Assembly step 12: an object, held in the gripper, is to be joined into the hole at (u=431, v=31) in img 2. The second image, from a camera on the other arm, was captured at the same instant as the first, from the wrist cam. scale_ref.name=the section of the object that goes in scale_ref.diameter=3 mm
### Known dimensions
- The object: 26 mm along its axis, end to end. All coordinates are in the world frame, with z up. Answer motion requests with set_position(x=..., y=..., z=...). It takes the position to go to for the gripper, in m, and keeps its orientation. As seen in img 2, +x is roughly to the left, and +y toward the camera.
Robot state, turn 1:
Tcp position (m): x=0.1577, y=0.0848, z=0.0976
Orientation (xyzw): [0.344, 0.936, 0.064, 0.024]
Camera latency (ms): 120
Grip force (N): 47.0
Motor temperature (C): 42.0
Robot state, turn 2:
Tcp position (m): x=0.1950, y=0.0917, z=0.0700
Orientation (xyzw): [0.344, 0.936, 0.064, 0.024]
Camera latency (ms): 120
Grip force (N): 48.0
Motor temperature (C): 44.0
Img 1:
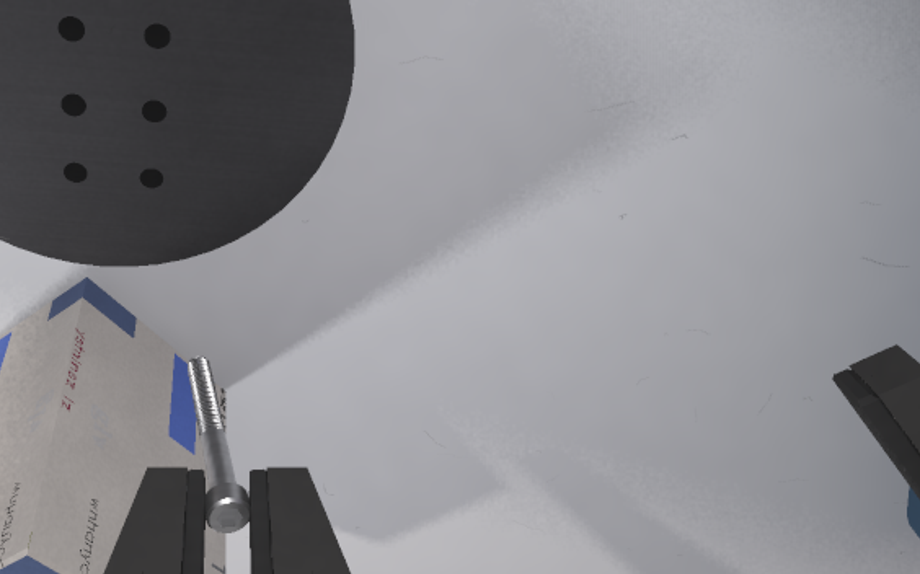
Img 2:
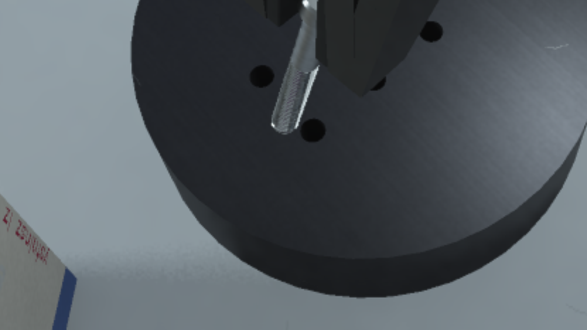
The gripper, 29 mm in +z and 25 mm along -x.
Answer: set_position(x=0.1700, y=0.0917, z=0.0990)
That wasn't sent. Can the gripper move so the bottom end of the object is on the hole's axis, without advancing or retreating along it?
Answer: set_position(x=0.1786, y=0.0635, z=0.0700)
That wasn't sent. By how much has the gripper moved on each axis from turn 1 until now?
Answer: x=0.0373, y=0.0069, z=-0.0276
